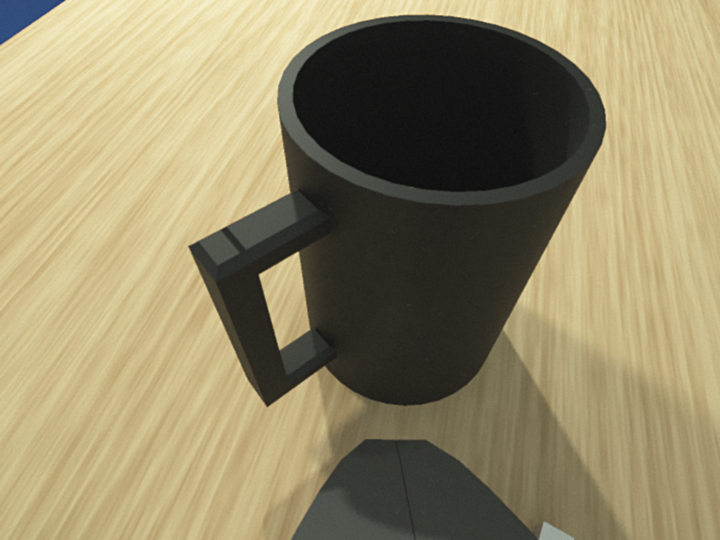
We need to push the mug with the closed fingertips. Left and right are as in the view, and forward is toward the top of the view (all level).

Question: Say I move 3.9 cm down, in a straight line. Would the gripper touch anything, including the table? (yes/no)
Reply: no

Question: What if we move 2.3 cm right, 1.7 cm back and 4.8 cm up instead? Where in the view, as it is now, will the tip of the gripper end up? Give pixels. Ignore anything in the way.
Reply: (602, 479)

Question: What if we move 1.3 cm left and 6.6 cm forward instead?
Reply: (345, 235)
